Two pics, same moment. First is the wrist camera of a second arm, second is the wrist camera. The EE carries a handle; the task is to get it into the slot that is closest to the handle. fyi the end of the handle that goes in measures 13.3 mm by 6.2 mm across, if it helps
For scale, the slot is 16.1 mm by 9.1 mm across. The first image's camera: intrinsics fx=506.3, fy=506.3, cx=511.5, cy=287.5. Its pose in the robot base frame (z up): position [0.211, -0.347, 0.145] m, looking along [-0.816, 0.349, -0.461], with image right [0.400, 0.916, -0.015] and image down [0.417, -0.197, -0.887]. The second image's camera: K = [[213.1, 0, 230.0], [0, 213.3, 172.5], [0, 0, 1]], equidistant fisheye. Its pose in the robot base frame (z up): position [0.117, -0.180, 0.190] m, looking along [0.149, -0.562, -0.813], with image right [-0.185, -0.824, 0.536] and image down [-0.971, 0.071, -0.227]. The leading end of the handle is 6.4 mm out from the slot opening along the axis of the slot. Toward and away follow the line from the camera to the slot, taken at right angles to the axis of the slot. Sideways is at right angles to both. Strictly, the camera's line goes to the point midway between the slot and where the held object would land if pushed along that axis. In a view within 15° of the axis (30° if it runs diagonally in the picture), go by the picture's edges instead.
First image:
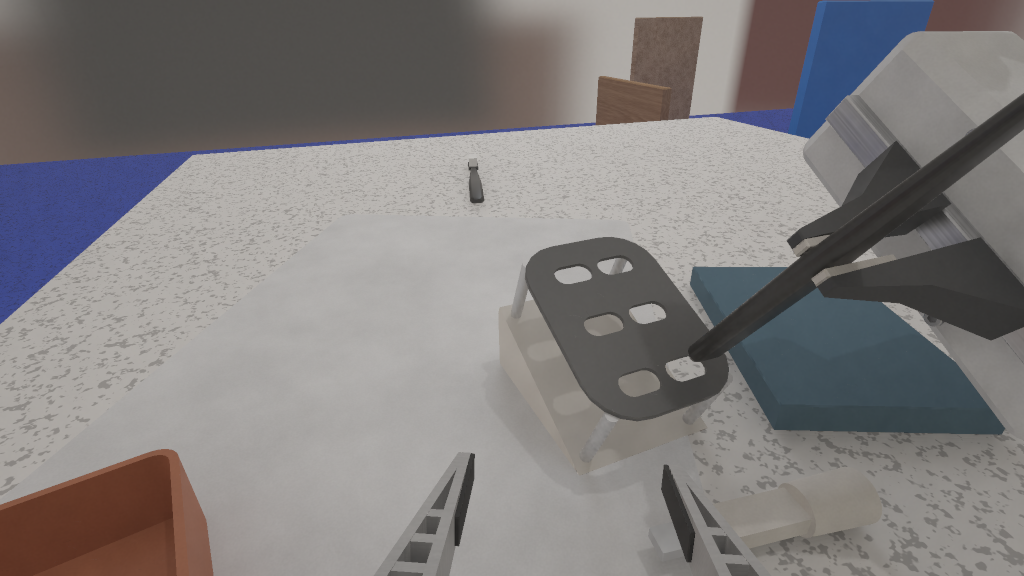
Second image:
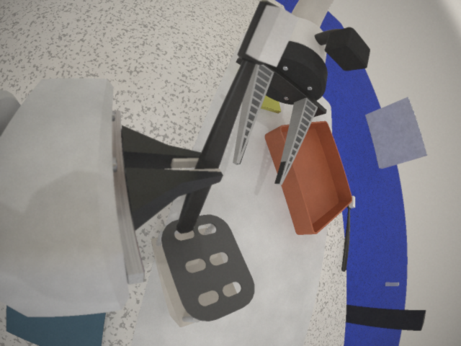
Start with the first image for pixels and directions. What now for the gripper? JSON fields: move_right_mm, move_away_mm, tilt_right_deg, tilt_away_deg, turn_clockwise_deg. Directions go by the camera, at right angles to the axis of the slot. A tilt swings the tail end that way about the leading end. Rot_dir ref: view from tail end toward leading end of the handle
{"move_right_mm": -1.0, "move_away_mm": -2.1, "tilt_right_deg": -9, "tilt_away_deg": 5, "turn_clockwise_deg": -2}
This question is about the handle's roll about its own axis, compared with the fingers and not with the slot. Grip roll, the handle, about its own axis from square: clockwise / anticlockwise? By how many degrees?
0°
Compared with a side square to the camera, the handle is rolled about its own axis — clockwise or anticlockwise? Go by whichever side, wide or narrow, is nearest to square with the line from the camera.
clockwise
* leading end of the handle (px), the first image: (699, 355)
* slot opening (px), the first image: (686, 367)
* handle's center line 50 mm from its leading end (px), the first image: (797, 281)
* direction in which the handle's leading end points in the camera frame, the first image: [-0.20, 0.50, 0.84]
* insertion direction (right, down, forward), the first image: [-0.15, 0.65, 0.75]
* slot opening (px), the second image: (184, 233)
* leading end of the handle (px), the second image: (183, 231)
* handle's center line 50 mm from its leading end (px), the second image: (201, 182)
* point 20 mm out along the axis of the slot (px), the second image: (192, 222)
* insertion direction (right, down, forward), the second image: [-0.42, 0.60, 0.69]
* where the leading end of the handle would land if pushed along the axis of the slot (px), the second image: (181, 234)
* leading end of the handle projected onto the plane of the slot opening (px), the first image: (691, 365)
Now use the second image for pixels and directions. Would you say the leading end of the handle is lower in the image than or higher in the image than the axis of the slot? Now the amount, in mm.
lower, 1.0 mm
